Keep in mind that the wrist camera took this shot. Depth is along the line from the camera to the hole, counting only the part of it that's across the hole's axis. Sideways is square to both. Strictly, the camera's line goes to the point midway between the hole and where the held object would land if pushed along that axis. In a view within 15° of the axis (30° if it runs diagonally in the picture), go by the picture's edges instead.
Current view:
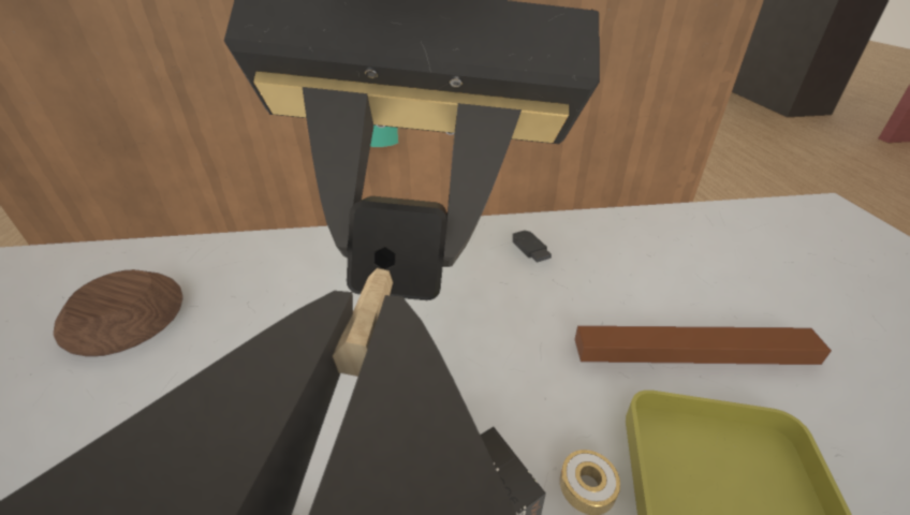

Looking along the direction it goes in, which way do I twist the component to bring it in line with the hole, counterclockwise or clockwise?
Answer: Twist it 22° clockwise.
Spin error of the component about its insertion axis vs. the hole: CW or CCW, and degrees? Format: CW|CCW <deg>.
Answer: CCW 22
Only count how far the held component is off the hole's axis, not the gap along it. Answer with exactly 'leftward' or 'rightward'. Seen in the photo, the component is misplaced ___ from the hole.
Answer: rightward
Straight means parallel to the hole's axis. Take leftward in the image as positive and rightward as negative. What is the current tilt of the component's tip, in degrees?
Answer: 2°
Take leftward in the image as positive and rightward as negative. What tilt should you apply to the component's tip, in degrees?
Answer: -2°
